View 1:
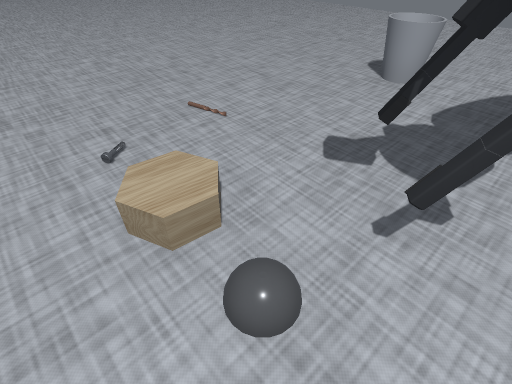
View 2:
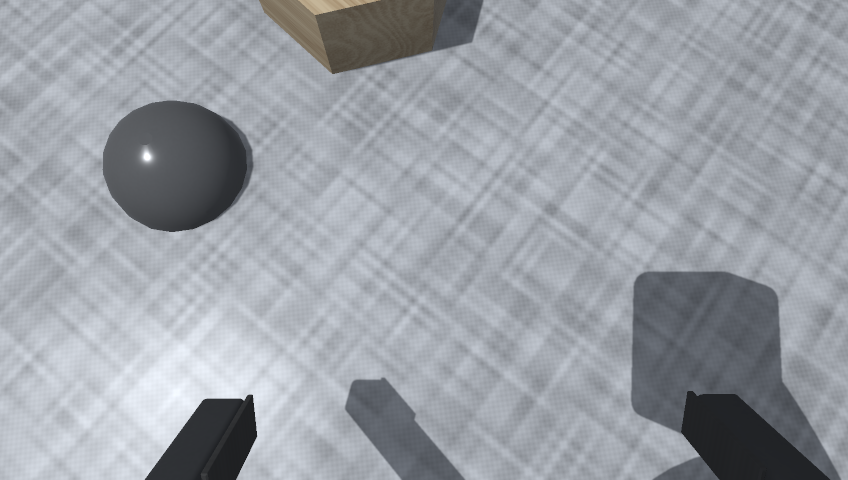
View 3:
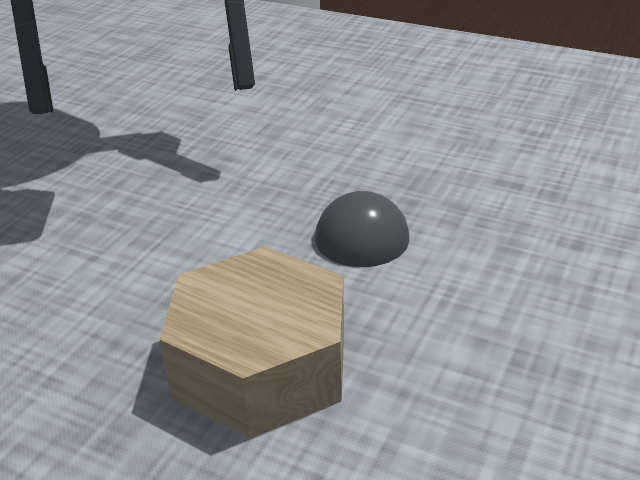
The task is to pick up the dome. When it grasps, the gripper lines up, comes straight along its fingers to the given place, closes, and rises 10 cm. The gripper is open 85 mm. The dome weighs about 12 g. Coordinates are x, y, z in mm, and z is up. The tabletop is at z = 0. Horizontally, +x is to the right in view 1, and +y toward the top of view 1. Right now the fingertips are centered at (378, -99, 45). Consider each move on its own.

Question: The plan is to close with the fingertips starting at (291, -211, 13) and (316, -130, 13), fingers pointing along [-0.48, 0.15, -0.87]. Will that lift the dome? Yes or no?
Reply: No

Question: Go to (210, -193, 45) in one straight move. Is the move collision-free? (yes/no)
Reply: yes

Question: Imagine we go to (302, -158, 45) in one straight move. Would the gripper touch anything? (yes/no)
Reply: no
